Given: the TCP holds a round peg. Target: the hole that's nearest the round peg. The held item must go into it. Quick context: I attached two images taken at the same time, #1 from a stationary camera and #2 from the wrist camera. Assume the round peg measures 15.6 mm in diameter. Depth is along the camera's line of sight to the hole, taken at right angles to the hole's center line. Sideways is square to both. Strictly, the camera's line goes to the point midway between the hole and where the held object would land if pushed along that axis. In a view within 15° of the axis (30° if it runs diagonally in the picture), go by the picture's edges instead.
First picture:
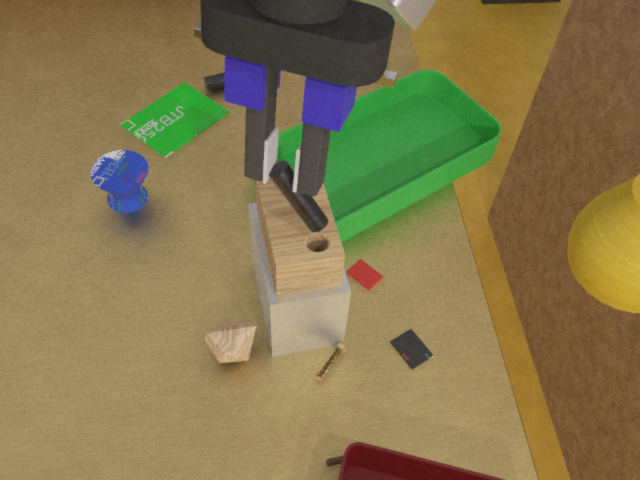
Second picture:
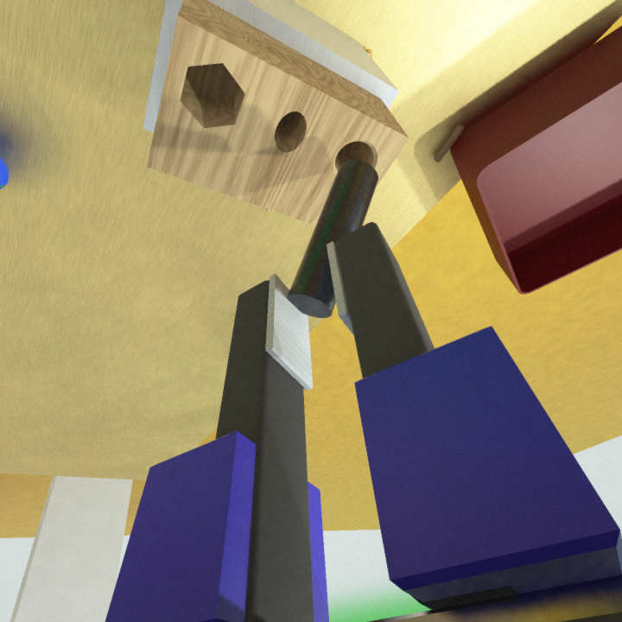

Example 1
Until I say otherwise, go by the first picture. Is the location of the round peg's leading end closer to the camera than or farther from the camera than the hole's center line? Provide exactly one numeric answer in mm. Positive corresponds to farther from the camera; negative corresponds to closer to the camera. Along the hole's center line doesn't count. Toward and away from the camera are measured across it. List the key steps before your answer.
The first picture: tip at (318, 224), hole at (317, 242)
The second picture: tip at (358, 175), hole at (355, 162)
Let g be the gap along the axis, d the offset away from the first picture's camera, and s the offset to the right in the first picture
s ≈ 0.3 mm
In the first picture it looks 12.9 mm out along the axis: 0.6 g + 0.8 d = 12.9
In the second picture it looks 4.8 mm out along the axis: 0.51 g - 0.81 d - 0.28 s = 4.8
Solving: g = 16.1 mm, d = 4.1 mm
=> 4.1

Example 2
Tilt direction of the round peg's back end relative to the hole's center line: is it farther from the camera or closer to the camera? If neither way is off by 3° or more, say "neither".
farther

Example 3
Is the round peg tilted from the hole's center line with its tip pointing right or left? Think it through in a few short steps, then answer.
Tip at (318, 224)
50 mm back along its center line: (283, 175)
If it were straight, that would be at (321, 177)
The difference has a component of 38.8 px left
At about 1.49 px/mm, that's 38.8 / 1.49 = 26.0 mm
Its back end leans asin(26.0 / 50) = 31° that way, so its tip points right
=> right
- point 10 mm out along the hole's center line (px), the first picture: (317, 233)
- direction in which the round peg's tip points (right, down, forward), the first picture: [0.48, 0.63, 0.61]
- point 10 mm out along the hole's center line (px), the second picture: (360, 174)
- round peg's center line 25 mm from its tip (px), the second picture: (338, 227)
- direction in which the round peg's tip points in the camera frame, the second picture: [0.33, -0.87, 0.37]
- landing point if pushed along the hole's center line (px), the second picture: (349, 155)
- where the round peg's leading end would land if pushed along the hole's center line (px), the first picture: (318, 237)
